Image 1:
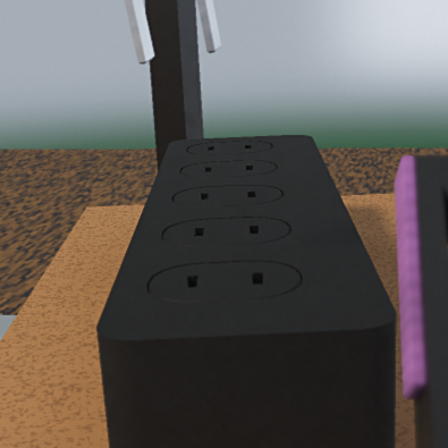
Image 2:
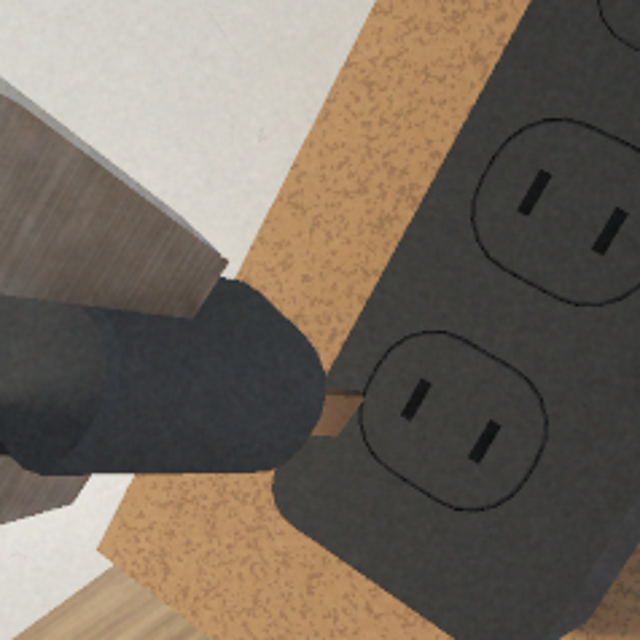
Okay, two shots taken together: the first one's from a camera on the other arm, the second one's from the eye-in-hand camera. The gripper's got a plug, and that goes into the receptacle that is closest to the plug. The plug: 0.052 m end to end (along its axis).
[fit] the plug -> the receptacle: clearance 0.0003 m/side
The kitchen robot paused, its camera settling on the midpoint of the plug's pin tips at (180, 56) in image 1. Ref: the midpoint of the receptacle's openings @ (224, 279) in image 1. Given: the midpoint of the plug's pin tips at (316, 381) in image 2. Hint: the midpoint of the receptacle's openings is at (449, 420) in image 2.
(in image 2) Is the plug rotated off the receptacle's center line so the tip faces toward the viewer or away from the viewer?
toward

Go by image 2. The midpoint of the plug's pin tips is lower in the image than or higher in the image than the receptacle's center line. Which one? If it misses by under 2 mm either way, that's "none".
higher

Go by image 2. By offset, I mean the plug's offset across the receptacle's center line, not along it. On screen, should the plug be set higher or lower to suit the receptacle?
lower

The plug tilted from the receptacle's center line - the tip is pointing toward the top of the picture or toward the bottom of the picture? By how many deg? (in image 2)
1.2° down

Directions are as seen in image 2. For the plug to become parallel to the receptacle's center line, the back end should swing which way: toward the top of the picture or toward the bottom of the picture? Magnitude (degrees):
1.2° down

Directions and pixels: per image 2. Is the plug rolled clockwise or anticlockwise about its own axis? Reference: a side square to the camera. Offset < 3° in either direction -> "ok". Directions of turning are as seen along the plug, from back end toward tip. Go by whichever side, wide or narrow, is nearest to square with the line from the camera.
clockwise

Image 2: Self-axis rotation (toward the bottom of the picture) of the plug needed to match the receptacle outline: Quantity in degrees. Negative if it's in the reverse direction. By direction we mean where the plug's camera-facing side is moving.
-9.2

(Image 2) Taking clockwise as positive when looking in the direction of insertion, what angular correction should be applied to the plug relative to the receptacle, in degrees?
-9.2°

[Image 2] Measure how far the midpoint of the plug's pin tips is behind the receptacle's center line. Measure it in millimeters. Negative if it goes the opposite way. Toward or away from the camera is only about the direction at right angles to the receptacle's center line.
4

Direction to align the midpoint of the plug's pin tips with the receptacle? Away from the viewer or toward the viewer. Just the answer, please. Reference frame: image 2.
toward

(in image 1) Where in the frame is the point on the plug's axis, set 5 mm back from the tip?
(174, 27)

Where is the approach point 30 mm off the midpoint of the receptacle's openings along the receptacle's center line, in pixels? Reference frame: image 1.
(216, 124)

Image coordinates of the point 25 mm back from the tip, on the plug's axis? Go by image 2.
(196, 370)

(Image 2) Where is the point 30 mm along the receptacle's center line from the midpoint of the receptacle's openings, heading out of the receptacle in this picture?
(378, 420)

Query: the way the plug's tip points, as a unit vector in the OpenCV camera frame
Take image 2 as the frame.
[0.62, 0.00, 0.78]

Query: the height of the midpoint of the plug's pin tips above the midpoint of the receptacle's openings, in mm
42

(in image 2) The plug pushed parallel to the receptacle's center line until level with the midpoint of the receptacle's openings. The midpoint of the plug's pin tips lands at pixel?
(426, 388)

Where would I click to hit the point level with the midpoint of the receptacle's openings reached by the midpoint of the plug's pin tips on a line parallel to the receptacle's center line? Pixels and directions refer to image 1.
(195, 277)
